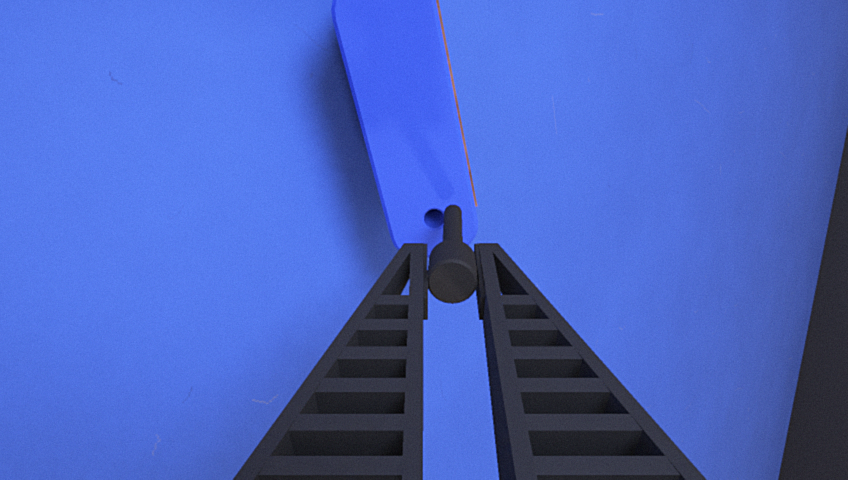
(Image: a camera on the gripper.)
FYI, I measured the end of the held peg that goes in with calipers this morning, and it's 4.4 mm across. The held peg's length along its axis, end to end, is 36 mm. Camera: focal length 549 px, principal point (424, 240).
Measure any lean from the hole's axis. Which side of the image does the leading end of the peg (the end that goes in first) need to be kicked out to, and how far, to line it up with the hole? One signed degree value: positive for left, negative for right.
4°
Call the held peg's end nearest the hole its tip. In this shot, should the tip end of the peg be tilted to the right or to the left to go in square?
It should be tilted to the left.
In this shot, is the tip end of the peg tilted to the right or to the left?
It's tilted to the right.
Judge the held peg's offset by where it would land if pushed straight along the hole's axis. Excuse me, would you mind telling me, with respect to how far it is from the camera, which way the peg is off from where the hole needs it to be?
Too near the camera
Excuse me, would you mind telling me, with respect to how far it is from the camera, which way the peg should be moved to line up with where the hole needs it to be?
Farther from the camera
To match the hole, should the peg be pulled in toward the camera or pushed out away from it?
Pushed out
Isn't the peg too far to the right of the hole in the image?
Yes
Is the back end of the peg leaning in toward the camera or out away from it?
toward
